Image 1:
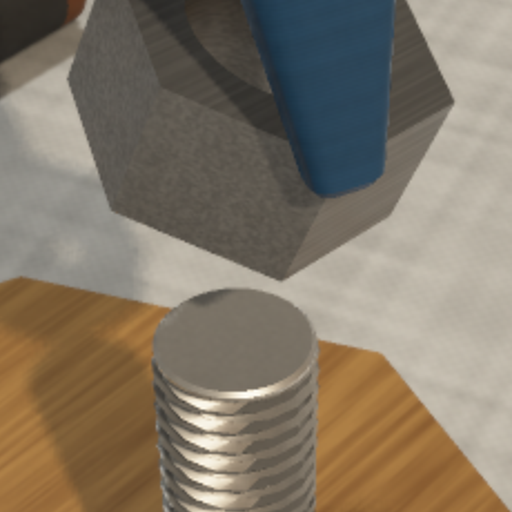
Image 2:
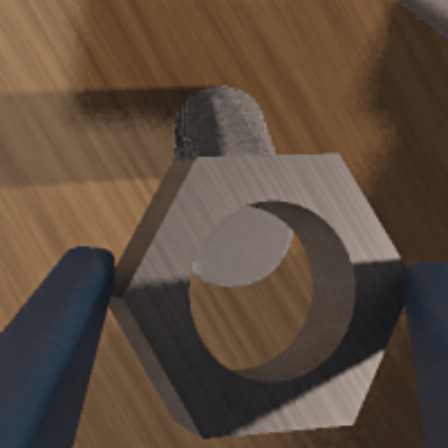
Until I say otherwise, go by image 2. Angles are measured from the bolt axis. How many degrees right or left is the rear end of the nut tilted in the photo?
14.4° right.
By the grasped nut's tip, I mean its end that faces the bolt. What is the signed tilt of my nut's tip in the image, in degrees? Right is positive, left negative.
-14.4°
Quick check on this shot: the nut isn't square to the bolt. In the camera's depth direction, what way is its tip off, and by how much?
Away from the camera, 16.0°
